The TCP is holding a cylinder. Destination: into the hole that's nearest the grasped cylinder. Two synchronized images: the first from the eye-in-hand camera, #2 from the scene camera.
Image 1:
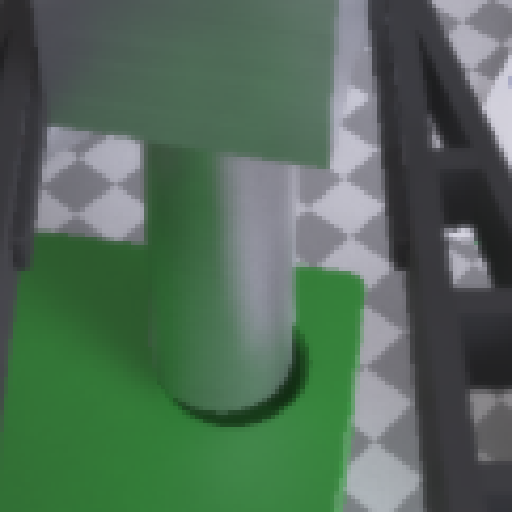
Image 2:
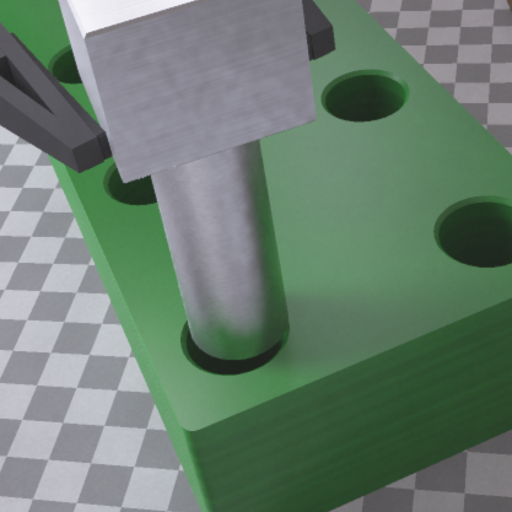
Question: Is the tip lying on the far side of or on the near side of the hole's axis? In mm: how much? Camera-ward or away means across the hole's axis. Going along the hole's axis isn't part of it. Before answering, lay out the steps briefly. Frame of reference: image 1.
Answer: Image 1: tip at (221, 353), hole at (232, 360)
Image 2: tip at (239, 320), hole at (234, 332)
Let g be the gap along the axis, d the offset away from image 1's camera, and s the offset to the right in image 1
s ≈ -1.4 mm
In image 1 it looks 0.9 mm out along the axis: 0.58 g + 0.81 d = 0.9
In image 2 it looks 1.9 mm out along the axis: 0.69 g - 0.68 d - 0.27 s = 1.9
Solving: g = 1.9 mm, d = -0.3 mm
=> Near side, 0.3 mm
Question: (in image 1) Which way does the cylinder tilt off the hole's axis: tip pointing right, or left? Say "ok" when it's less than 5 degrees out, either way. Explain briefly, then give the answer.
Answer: Tip at (221, 353)
50 mm back along its center line: (218, 60)
If it were straight, that would be at (218, 71)
The difference has a component of 0.1 px right
At about 9.44 px/mm, that's 0.1 / 9.44 = 0.0 mm
Its upper end leans asin(0.0 / 50) = 0° that way
=> ok
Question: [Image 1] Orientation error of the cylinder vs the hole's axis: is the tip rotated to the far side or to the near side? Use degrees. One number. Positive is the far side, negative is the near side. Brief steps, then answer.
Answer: If it were straight, the cylinder would be seen about 36° from end-on
It's seen about 38° from end-on
Its upper end leans 38 - 36 = 2° to the far side, so its tip points to the near side
=> -2
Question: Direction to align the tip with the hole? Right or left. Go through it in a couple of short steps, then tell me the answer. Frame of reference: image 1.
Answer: Tip at (221, 353), hole at (232, 360)
Gap along the axis ≈ 1.9 mm
Pushed straight in, it lands at (221, 362)
Its miss has a component of 11.0 px left
Scale that way ≈ 7.78 px/mm
Offset = 11.0 / 7.78 = 1.4 mm
=> Right
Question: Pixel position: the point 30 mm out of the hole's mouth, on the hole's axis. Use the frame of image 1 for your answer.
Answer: (232, 206)
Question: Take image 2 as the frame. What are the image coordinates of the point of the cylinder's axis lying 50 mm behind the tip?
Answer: (193, 101)
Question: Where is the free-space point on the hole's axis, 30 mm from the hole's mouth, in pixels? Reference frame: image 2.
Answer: (205, 208)
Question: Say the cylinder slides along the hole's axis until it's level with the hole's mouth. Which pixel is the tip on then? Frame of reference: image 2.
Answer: (240, 328)
